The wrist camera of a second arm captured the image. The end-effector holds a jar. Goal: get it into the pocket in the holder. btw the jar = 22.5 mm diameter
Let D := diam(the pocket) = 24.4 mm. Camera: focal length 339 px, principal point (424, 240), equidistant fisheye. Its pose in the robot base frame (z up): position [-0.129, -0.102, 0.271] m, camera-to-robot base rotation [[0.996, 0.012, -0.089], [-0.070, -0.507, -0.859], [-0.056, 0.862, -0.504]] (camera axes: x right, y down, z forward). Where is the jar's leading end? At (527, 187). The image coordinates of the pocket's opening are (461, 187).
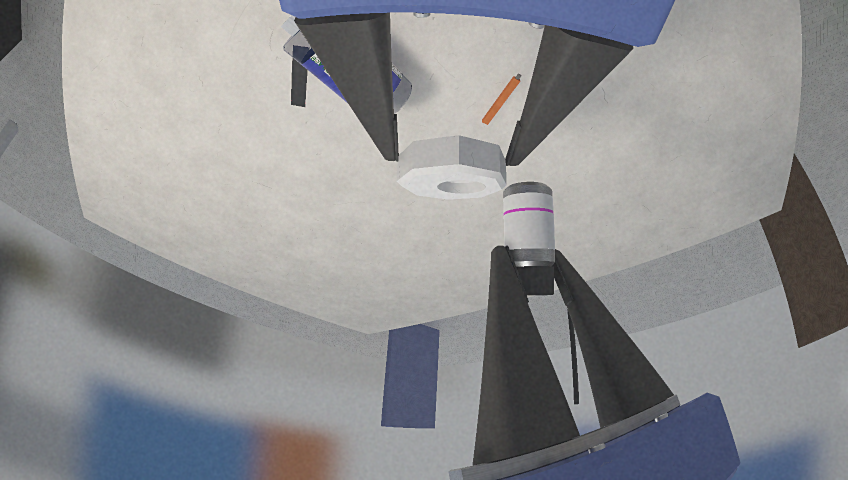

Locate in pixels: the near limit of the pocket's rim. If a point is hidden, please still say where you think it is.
(459, 180)
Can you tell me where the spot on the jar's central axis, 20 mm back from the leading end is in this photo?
(529, 231)
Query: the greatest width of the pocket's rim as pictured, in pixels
49
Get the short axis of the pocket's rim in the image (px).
13
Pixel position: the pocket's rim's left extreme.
(437, 187)
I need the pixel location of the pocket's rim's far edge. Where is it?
(463, 193)
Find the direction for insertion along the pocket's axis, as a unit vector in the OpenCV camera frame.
[0.02, -0.99, 0.12]
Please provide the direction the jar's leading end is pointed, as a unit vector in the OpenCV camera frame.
[0.01, -0.99, 0.12]
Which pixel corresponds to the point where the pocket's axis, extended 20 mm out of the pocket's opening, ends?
(461, 227)
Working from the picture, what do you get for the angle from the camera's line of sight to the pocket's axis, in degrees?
74
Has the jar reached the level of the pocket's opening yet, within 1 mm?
No
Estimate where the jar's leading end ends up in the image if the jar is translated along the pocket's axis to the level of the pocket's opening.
(526, 179)
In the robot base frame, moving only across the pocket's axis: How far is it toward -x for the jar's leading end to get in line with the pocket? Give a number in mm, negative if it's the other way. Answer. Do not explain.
29.6
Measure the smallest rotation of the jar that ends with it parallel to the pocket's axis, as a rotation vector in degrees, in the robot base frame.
[0, -1, 0]
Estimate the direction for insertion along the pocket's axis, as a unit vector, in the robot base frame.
[0.00, 0.40, -0.92]
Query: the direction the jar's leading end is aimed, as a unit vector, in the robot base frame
[-0.01, 0.40, -0.92]
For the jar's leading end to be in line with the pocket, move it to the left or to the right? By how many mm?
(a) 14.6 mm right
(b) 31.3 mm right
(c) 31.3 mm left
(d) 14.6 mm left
c
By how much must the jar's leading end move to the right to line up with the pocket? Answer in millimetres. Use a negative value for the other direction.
-31.3
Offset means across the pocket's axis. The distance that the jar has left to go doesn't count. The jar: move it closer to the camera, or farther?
Farther
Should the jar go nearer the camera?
No
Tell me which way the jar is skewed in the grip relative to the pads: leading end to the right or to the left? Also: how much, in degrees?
1° left
